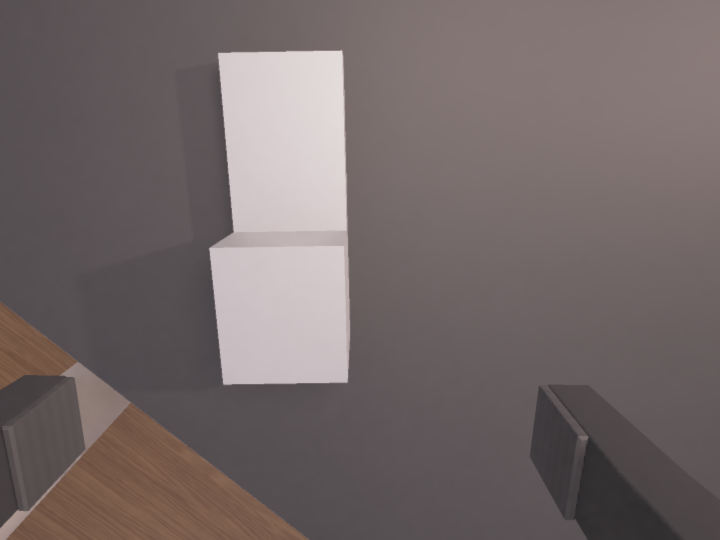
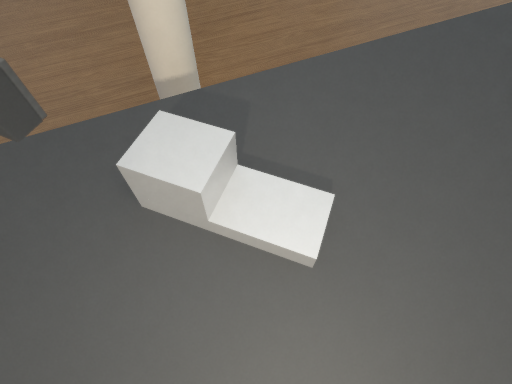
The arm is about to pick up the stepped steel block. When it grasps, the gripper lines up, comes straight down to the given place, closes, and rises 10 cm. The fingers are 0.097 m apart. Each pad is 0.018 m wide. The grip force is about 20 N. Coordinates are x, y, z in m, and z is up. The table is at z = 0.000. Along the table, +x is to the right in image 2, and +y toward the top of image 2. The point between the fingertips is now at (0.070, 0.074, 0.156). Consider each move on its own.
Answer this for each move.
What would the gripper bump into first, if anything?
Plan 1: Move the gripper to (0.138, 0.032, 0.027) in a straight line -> Nothing
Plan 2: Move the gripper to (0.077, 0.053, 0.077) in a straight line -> Nothing
